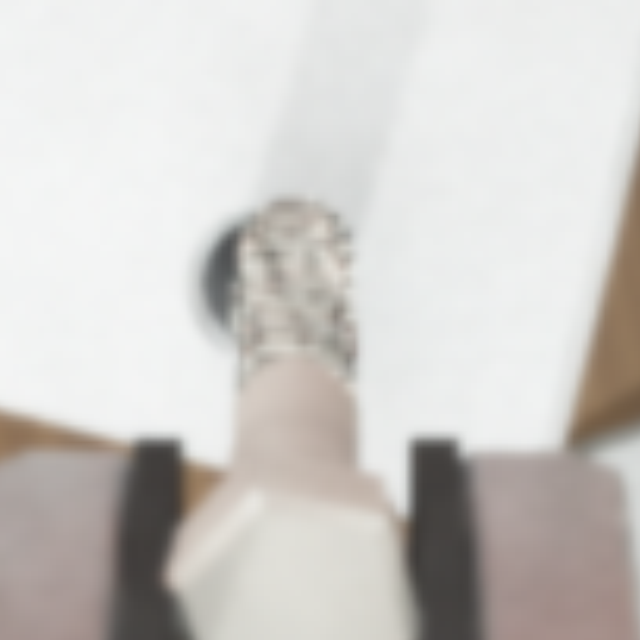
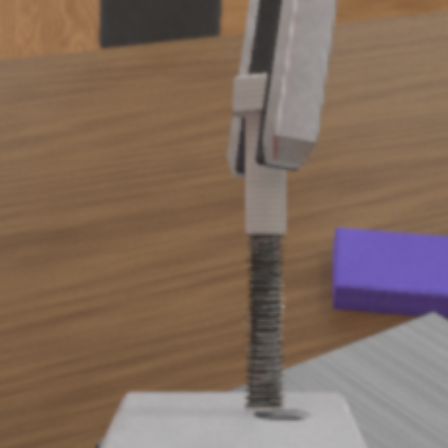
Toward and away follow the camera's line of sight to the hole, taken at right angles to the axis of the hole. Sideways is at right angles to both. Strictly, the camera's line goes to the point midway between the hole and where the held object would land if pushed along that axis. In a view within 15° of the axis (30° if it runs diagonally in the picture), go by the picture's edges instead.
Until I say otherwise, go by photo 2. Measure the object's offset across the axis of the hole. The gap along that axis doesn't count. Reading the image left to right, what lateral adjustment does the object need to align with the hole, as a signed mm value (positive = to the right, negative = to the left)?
+1.7 mm
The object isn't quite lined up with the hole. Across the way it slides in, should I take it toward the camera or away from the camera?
toward
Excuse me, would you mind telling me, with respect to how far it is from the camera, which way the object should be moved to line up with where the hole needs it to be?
Nearer the camera
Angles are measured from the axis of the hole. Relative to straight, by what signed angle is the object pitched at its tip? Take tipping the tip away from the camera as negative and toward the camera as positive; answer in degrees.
+6°
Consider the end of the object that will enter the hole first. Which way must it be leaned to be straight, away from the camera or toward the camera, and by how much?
Away from the camera, 6°
